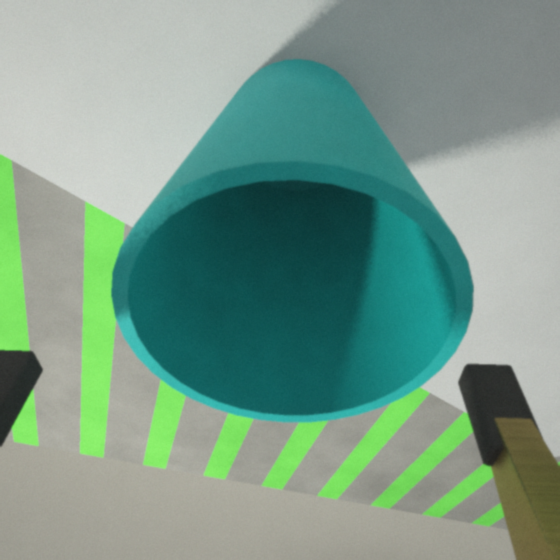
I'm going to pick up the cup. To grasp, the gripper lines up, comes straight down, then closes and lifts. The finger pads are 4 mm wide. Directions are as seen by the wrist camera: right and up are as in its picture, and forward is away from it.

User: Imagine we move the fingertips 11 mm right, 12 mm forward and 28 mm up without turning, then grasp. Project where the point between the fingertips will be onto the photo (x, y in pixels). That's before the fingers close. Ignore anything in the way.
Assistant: (293, 245)

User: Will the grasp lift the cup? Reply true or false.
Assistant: true

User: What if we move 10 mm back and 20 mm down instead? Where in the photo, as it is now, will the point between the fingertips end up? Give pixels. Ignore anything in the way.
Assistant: (243, 473)

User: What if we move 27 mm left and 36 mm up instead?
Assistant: (124, 201)

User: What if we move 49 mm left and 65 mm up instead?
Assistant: (22, 71)
